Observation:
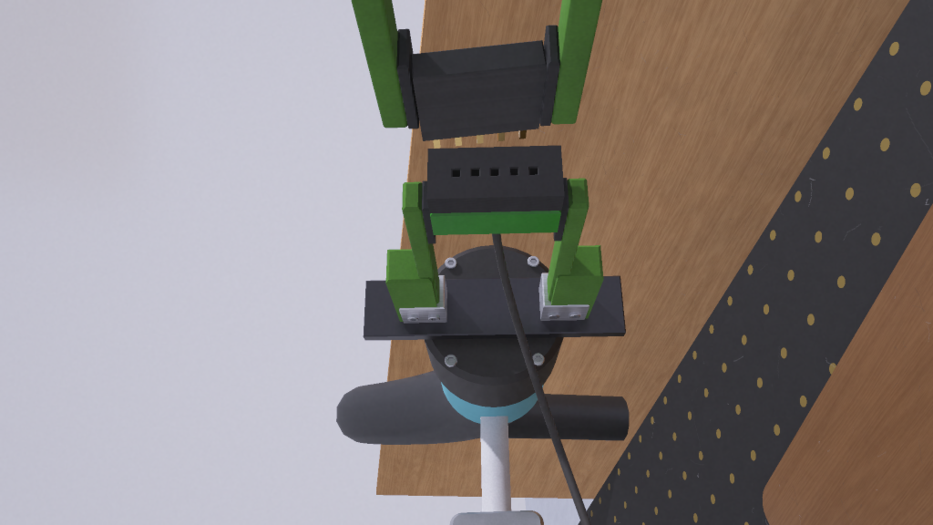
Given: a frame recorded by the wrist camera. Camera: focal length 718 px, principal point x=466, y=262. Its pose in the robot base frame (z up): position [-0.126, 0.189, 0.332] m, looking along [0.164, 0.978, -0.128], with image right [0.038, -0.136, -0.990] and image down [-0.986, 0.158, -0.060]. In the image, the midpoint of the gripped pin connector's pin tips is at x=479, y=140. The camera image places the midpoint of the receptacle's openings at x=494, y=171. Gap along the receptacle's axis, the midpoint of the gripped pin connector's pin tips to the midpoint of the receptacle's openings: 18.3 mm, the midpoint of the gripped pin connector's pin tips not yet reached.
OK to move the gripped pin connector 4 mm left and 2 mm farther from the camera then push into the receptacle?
No. That move goes the wrong way. Tilt the gripped pin connector's tail end 2° farther from the camera, pivoting on its leading end. Roll it 6° clockwise, as seen from its tail end. Move the gripped pin connector 4 mm right and 2 mm farther from the camera. Then guide it straight in.
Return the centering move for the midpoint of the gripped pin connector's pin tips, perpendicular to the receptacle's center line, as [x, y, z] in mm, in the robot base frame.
[2.1, -0.1, -3.6]
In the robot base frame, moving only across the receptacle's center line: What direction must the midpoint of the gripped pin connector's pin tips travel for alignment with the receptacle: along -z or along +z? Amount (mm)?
4 mm -z
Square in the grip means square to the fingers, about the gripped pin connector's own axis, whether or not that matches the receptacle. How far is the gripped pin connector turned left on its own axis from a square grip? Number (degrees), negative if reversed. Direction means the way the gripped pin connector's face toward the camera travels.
-6
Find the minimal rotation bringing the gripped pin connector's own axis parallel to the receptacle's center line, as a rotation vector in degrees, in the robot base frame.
[0, 0, 2]
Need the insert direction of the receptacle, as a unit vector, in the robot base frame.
[-0.23, 0.96, -0.17]
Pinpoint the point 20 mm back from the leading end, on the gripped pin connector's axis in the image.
x=478, y=92
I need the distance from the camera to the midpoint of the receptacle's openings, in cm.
19.0 cm
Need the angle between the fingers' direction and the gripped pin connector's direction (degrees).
0
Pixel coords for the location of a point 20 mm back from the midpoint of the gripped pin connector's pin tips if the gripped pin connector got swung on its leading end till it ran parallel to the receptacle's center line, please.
x=478, y=89
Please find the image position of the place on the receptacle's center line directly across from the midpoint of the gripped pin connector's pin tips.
x=495, y=133
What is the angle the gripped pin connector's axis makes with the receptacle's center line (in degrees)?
2
